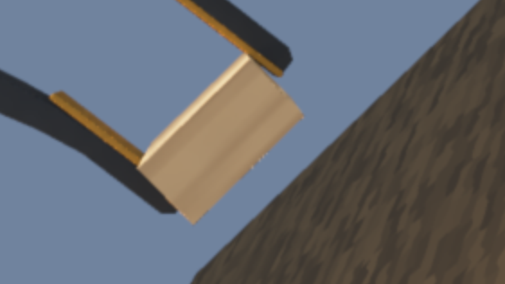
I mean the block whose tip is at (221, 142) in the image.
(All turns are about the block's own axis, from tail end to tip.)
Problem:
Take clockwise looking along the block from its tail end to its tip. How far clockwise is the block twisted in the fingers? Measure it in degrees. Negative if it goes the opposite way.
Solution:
-8
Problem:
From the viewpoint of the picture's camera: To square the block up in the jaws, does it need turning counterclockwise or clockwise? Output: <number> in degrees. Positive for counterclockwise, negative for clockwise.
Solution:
8
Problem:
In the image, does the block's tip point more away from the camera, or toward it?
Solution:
toward
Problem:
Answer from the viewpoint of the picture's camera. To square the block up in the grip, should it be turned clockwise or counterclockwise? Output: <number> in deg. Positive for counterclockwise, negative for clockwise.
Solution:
8
